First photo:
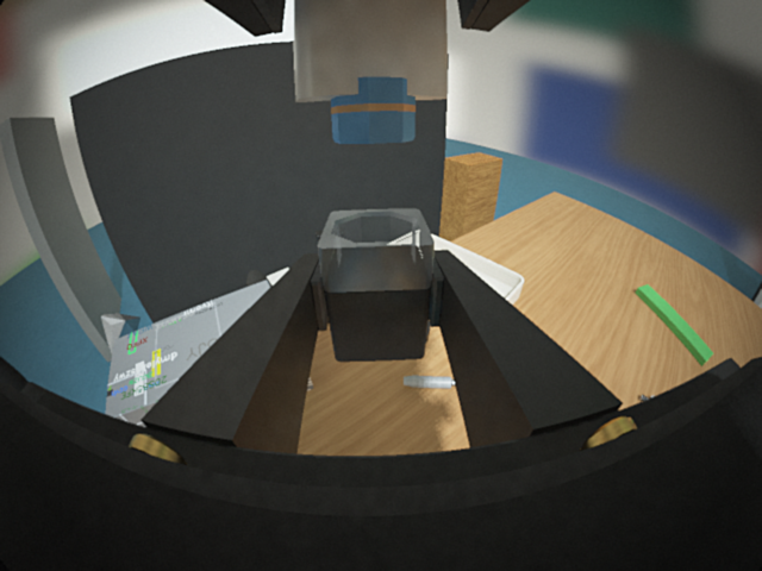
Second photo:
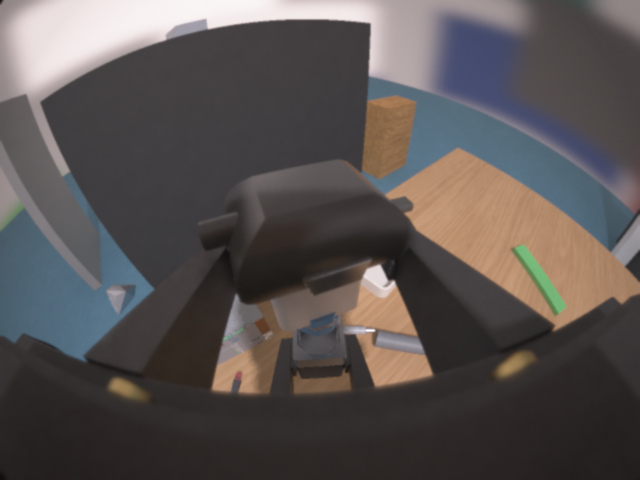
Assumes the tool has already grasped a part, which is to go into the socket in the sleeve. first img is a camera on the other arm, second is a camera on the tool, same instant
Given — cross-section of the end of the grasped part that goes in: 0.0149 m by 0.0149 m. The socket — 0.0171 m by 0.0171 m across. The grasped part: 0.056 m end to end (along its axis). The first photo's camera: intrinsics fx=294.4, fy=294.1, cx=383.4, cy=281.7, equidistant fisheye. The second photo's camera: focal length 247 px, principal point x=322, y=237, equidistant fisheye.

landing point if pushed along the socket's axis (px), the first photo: x=375, y=227
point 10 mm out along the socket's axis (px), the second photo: x=317, y=325
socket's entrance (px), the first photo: x=375, y=224
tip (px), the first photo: x=373, y=140
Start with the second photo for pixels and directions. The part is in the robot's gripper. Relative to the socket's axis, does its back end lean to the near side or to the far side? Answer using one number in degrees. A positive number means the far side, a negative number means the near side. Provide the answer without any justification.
0
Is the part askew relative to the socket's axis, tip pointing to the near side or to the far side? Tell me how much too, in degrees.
0 deg
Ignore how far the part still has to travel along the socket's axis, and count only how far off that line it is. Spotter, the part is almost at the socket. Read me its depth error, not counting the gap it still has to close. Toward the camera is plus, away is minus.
+1.7 mm
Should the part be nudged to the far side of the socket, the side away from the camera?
Yes
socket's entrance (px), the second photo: x=318, y=335
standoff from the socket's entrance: 18.7 mm
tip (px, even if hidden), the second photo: x=317, y=318
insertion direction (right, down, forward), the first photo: [0.01, 0.85, 0.53]
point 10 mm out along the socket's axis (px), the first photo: x=374, y=180
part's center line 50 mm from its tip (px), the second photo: x=310, y=207
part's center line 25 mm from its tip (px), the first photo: x=371, y=20
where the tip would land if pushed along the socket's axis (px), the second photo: x=318, y=339
